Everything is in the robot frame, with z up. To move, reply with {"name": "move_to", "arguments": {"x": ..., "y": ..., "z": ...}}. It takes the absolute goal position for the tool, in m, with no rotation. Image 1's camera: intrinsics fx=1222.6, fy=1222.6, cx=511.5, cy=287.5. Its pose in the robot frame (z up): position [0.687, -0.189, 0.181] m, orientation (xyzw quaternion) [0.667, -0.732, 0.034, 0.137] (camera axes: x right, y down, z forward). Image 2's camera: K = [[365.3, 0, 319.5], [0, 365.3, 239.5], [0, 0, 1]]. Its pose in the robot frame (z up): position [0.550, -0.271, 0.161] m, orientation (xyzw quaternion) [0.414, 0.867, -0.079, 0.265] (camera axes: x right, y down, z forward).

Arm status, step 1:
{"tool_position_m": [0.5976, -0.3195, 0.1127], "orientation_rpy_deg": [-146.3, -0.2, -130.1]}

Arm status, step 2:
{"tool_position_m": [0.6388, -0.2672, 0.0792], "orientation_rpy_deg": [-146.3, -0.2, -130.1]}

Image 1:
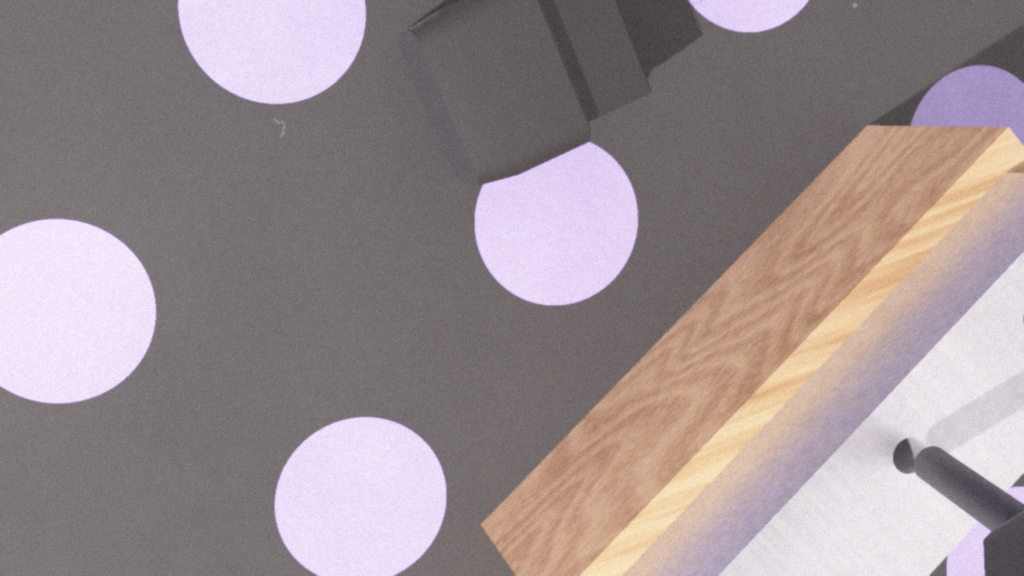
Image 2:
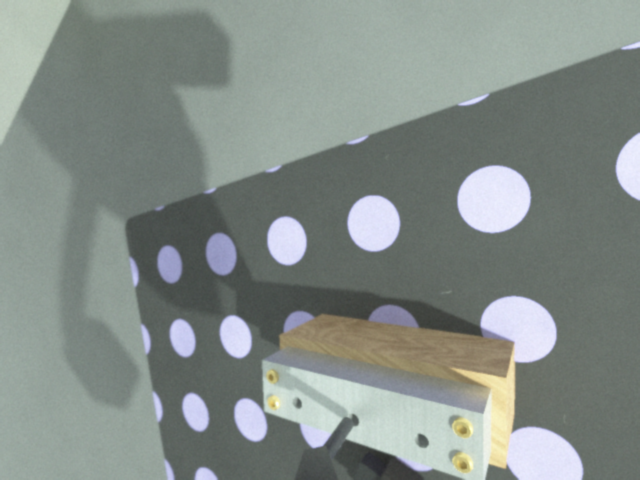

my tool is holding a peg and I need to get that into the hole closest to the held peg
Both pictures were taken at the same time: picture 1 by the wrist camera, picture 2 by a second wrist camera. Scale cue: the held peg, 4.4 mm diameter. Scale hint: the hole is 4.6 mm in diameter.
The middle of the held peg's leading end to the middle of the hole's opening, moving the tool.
{"name": "move_to", "arguments": {"x": 0.6389, "y": -0.2665, "z": 0.0761}}
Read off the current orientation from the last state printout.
[-146.3, -0.2, -130.1]
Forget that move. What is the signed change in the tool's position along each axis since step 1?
[0.0412, 0.0523, -0.0335]
